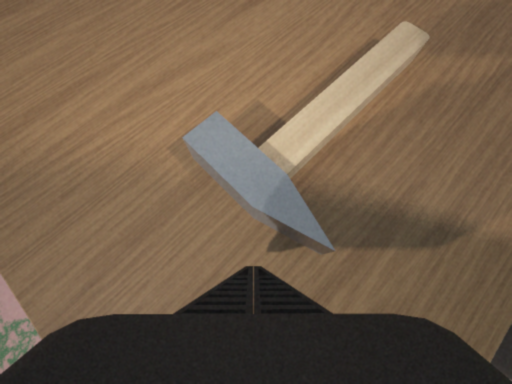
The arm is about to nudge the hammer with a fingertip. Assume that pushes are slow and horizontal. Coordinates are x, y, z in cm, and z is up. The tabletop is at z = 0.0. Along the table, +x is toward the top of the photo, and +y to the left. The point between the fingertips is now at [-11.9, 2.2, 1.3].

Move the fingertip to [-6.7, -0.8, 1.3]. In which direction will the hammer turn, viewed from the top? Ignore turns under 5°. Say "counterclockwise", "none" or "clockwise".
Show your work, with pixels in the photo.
The push goes from [253, 269] to [301, 181].
In the photo, it goes mostly up.
The center of mass is at [259, 169].
The push's line passes right of the center of mass.
Pushing up, right of the center of mass, turns it counterclockwise.
Answer: counterclockwise

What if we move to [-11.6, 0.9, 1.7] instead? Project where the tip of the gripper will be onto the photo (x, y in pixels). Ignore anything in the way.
[276, 263]
